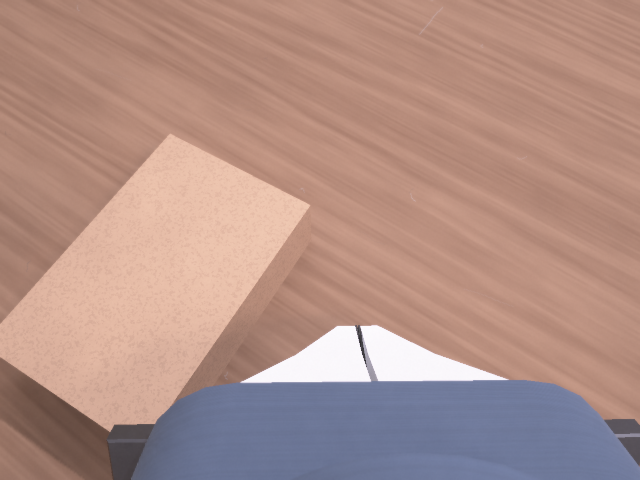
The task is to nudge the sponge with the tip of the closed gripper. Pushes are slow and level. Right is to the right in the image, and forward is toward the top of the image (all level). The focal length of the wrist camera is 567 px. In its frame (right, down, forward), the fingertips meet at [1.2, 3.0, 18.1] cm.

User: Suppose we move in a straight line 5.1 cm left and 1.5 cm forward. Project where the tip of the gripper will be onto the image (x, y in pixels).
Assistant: [200, 289]

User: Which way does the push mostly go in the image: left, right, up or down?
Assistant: left

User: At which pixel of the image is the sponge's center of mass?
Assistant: [166, 286]

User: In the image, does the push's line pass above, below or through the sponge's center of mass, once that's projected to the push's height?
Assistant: Through it

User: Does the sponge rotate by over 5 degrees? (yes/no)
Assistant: no

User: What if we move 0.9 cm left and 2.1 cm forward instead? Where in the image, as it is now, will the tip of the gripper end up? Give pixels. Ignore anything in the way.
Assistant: [329, 272]

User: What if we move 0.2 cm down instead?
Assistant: [358, 336]

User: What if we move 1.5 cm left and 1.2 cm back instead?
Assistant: [310, 370]
